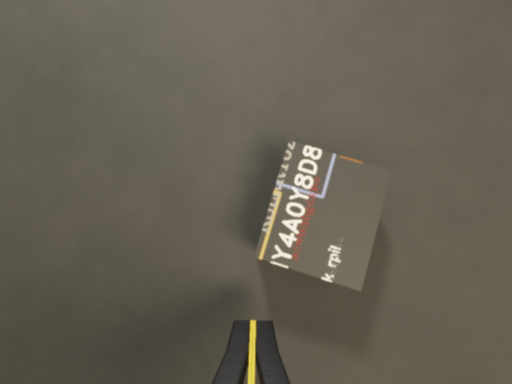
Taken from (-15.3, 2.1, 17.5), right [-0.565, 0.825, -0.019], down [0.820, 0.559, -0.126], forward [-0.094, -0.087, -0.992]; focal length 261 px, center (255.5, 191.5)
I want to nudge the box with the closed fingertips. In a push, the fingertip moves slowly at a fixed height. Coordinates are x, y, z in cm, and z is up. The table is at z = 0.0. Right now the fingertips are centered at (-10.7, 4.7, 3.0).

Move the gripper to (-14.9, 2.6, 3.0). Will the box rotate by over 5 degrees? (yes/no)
yes

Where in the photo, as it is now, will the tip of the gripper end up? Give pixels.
(265, 235)

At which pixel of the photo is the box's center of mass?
(316, 214)
